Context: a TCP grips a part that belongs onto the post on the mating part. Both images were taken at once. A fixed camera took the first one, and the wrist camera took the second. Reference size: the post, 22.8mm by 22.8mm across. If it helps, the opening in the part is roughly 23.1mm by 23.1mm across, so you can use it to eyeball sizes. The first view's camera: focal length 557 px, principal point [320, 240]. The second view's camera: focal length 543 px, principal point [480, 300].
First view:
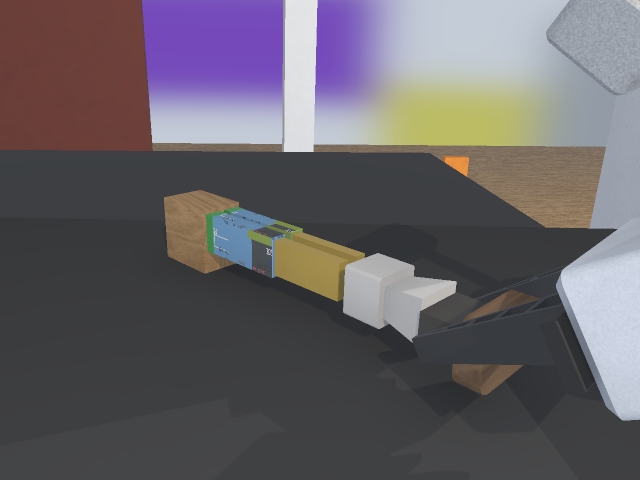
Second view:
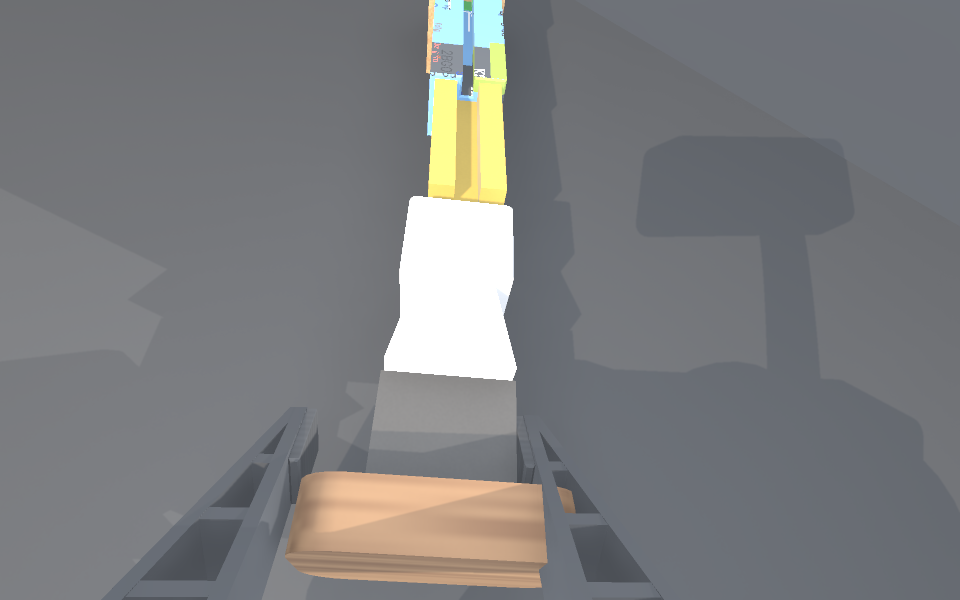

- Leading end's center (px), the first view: [361, 282]
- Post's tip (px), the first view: [351, 277]
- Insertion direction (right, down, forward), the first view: [-0.74, -0.25, 0.63]
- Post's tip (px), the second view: [464, 214]
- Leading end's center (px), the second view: [458, 235]
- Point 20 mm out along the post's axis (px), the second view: [464, 265]
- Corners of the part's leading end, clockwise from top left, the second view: [409, 194], [514, 205], [499, 269], [408, 260]
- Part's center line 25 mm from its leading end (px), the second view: [453, 304]
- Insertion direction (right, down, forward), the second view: [-0.01, -0.82, 0.57]
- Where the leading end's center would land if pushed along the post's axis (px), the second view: [458, 213]
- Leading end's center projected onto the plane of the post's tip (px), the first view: [349, 278]
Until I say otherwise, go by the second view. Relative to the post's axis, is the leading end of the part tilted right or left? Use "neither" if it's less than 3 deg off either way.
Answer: neither
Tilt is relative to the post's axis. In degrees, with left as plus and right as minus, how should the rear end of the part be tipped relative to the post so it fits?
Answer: -2°
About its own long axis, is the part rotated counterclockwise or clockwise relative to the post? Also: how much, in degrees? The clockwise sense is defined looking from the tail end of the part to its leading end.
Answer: 0 deg
